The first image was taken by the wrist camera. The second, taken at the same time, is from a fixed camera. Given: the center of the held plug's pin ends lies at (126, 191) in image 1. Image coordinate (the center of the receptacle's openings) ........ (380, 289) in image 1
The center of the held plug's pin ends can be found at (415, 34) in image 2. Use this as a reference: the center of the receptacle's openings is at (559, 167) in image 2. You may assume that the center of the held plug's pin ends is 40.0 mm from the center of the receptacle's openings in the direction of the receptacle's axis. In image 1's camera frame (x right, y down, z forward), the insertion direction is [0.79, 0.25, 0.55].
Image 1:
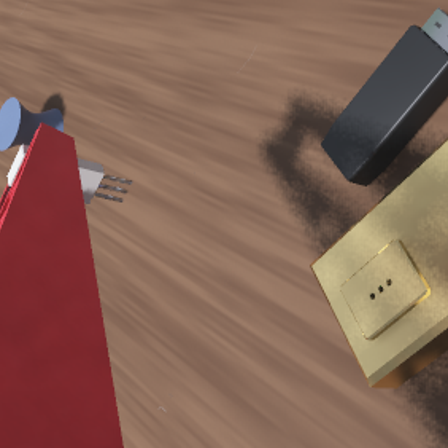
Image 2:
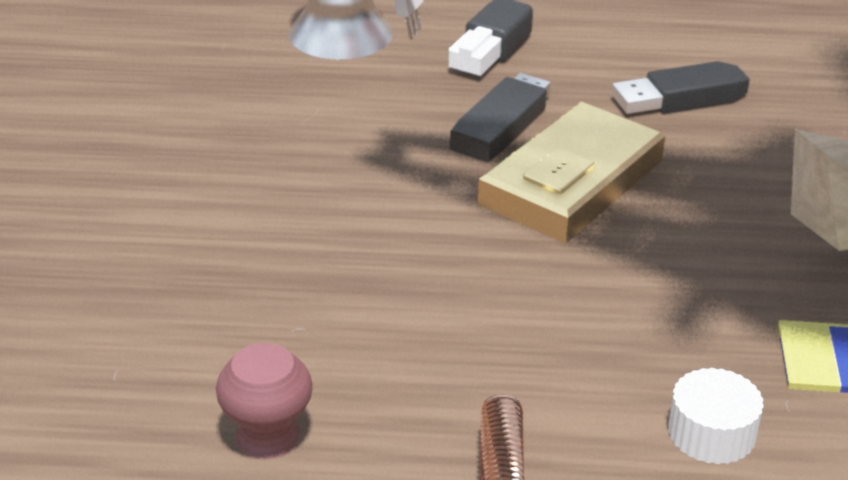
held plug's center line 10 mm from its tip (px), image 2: (409, 1)
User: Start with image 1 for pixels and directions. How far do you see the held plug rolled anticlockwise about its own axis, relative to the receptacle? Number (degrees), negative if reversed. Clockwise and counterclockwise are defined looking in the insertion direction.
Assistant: 11
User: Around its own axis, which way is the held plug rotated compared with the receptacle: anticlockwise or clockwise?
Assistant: anticlockwise
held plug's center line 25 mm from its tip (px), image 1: (22, 167)
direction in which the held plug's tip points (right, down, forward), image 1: [0.88, 0.27, 0.40]
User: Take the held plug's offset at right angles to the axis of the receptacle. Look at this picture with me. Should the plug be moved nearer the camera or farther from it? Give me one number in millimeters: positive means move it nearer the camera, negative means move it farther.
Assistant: +40 mm
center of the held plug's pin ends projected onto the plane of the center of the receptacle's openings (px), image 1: (254, 217)
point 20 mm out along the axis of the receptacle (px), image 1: (315, 279)
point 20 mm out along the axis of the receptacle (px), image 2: (564, 107)
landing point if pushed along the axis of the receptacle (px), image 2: (414, 157)
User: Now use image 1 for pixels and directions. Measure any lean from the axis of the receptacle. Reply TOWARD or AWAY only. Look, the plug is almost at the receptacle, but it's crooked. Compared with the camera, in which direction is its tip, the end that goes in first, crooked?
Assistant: TOWARD
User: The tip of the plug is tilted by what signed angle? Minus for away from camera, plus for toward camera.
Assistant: +10°
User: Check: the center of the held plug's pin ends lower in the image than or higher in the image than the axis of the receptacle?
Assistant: higher
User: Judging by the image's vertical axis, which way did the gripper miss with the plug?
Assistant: Up
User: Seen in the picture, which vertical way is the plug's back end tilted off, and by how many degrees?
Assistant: Up, 2°
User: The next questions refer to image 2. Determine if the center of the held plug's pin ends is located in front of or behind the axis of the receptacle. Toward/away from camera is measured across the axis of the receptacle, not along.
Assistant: behind
